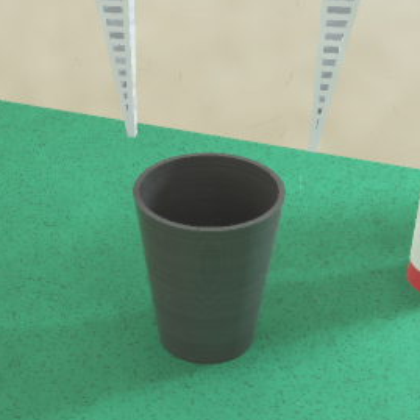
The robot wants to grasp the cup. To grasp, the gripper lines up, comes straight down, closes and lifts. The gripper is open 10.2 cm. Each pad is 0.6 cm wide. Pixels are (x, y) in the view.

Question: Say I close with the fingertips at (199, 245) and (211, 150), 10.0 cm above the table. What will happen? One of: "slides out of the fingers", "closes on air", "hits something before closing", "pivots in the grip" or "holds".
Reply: holds
